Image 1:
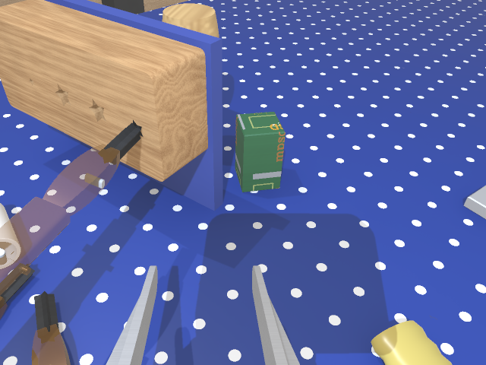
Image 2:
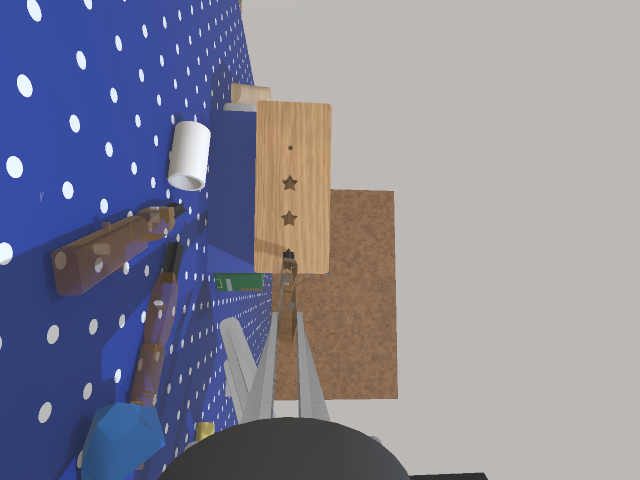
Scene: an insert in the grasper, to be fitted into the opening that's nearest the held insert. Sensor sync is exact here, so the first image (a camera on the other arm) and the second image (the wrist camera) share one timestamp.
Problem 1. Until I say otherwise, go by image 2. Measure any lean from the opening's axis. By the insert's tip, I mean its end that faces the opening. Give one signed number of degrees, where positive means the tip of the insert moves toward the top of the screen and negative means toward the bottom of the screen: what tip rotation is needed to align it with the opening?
-17
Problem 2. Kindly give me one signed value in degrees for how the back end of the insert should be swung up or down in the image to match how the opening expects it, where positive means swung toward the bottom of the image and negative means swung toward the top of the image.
-17°
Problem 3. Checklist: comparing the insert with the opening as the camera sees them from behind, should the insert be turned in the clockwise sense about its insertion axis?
No
